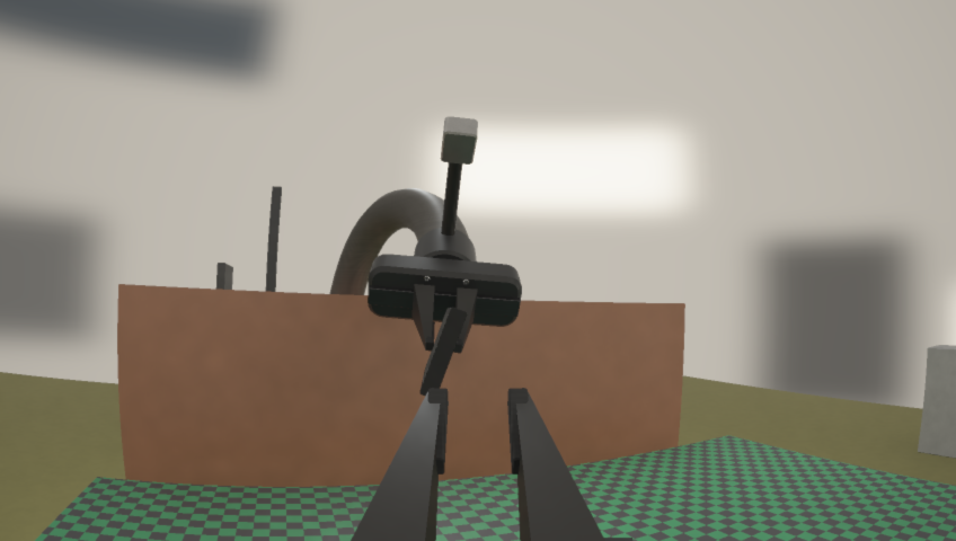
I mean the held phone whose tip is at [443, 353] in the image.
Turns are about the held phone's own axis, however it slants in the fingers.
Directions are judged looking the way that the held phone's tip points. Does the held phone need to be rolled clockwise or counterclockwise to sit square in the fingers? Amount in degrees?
Clockwise, 16 degrees
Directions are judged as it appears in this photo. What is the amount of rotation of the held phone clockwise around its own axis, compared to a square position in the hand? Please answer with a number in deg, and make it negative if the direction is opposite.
16
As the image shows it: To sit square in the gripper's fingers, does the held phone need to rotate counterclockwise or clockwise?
Counterclockwise
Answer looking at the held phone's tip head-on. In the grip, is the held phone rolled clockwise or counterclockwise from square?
Clockwise
